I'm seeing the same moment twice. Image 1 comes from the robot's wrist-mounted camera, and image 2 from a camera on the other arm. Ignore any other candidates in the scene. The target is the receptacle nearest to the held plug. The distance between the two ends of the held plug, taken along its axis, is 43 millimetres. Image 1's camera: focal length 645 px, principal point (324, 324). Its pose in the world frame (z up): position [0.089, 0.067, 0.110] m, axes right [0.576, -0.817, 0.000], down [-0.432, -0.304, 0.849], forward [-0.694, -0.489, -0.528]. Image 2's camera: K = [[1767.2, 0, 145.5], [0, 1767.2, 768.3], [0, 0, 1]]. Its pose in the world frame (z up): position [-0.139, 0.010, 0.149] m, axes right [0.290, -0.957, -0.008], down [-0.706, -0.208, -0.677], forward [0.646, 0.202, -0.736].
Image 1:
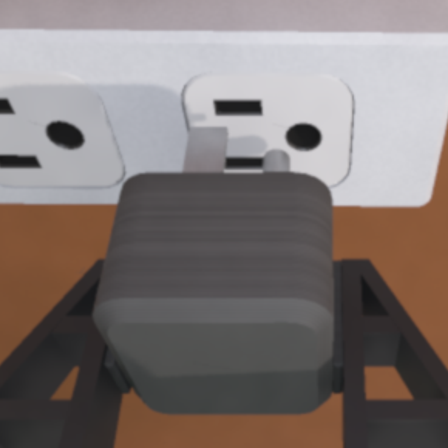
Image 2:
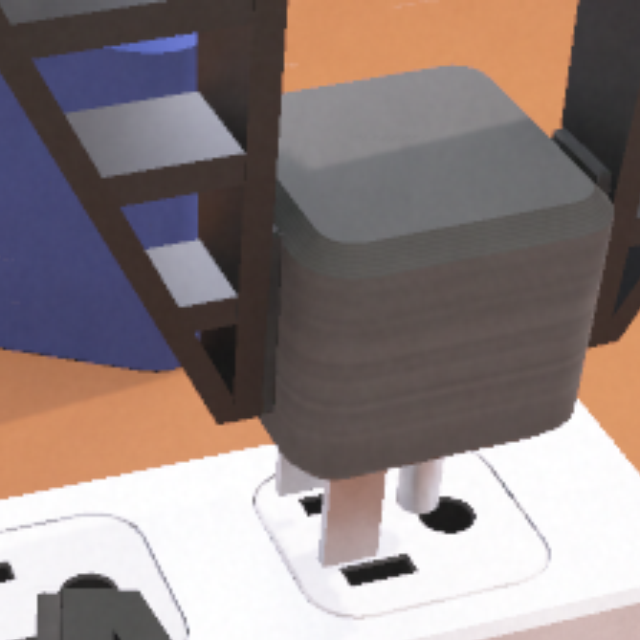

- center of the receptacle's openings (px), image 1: (270, 137)
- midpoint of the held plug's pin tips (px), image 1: (243, 157)
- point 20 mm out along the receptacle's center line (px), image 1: (265, 223)
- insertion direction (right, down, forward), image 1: [0.00, -0.85, 0.53]
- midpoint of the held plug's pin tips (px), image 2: (367, 514)
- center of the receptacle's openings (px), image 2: (399, 525)
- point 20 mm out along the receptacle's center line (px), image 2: (417, 376)
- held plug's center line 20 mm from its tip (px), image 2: (384, 361)
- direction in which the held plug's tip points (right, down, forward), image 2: [0.01, 0.68, 0.73]
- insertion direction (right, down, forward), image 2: [0.01, 0.68, 0.74]
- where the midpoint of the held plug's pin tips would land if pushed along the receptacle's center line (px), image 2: (364, 540)
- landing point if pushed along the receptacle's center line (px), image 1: (245, 142)

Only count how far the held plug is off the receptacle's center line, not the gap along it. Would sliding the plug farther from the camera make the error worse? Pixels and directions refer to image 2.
No

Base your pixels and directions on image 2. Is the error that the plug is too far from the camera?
No

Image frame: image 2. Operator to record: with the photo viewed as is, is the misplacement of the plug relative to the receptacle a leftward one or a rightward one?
Leftward

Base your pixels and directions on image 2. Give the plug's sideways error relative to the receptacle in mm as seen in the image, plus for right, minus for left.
-3.6 mm

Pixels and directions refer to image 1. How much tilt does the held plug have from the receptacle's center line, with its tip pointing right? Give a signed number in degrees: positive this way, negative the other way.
0

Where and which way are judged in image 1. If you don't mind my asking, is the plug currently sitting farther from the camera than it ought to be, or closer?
farther
